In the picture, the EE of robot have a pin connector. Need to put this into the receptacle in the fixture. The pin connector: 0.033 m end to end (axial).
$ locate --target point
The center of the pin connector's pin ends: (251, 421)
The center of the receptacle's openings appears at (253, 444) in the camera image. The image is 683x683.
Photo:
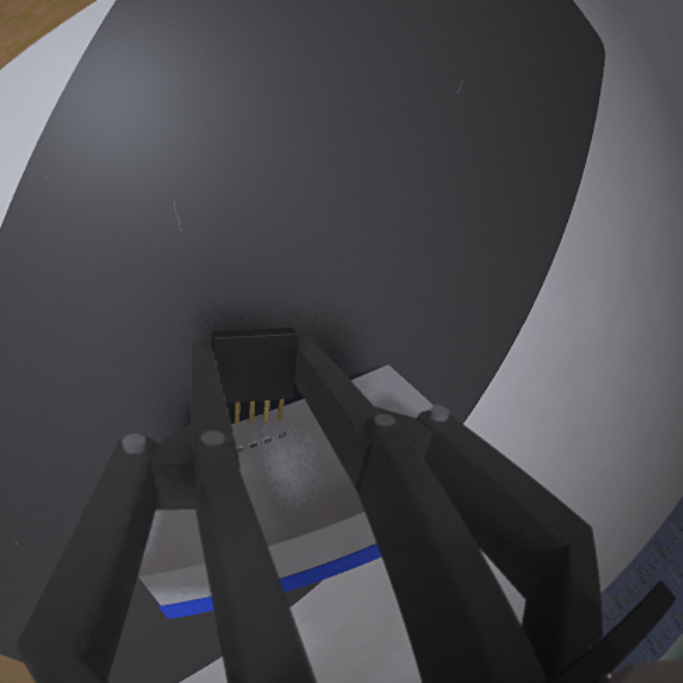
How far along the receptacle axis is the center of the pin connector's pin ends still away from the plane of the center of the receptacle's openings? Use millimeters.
7.0 mm

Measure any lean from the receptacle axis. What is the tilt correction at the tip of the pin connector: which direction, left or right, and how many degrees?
Right, 18°

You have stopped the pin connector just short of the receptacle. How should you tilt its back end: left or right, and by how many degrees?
Left, 18°

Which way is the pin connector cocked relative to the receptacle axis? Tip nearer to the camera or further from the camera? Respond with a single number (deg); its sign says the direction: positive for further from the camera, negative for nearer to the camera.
+1

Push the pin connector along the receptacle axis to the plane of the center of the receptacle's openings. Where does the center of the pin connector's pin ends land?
(256, 437)

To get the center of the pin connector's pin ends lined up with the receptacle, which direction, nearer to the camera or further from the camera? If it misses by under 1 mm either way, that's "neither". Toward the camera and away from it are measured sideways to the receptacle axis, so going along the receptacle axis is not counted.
nearer

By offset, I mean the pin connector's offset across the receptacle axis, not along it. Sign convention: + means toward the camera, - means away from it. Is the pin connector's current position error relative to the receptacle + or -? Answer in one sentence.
The error is -.

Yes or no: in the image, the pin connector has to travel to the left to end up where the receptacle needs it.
Yes

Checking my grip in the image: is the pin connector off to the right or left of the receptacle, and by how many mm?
Right, 1.6 mm
